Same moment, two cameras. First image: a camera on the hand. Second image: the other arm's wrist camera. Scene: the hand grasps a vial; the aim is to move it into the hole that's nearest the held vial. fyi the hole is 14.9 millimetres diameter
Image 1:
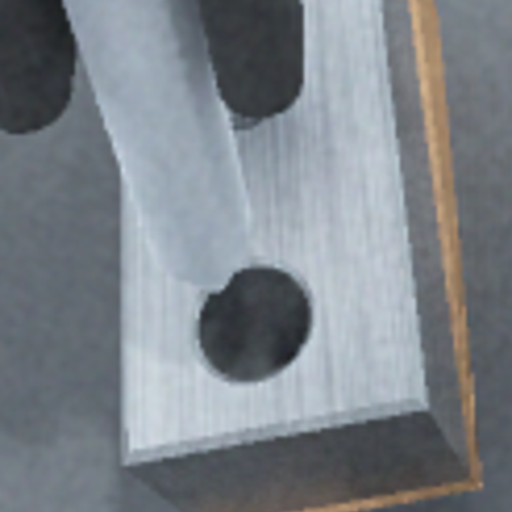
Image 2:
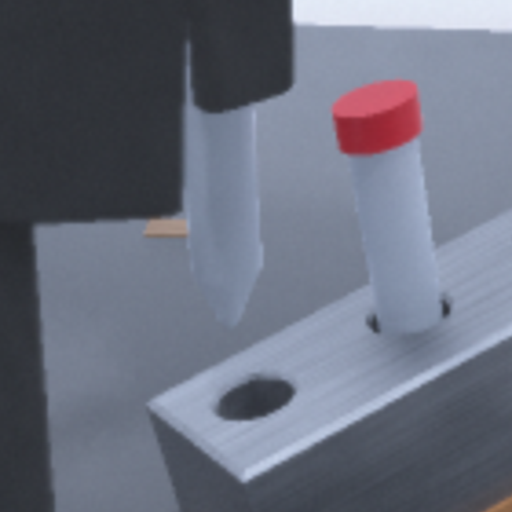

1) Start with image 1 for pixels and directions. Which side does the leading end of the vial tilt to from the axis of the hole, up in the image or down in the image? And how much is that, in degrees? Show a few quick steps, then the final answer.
Leading end at (215, 280)
50 mm back along its center line: (139, 22)
If it were straight, that would be at (60, 88)
The difference has a component of 66.2 px up in the image
At about 9.43 px/mm, that's 66.2 / 9.43 = 7.0 mm
Its back end leans asin(7.0 / 50) = 8° that way, so its leading end points down in the image
Answer: down, 8°
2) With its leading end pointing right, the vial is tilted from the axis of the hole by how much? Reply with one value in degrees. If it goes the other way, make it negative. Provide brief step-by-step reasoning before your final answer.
Leading end at (215, 280)
50 mm back along its center line: (139, 22)
If it were straight, that would be at (60, 88)
The difference has a component of 66.0 px right
At about 10.08 px/mm, that's 66.0 / 10.08 = 6.5 mm
Its back end leans asin(6.5 / 50) = 7° that way, so its leading end points left
Answer: -7
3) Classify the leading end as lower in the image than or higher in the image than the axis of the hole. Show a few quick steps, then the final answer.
Leading end at (215, 280), hole at (251, 319)
Gap along the axis ≈ 15.9 mm
Pushed straight in, it lands at (251, 325)
Its miss has a component of 6.8 px down in the image
Scale that way ≈ 7.67 px/mm
Offset = 6.8 / 7.67 = 0.9 mm
Answer: lower
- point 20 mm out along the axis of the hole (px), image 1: (205, 261)
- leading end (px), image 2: (229, 322)
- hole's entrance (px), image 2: (253, 395)
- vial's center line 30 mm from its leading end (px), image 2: (219, 161)
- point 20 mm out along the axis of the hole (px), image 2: (228, 300)
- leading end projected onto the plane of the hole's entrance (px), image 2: (249, 397)
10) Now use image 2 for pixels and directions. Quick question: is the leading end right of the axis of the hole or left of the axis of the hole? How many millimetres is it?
left, 0.8 mm
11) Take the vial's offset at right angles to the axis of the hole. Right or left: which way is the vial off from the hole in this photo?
It's off to the left.
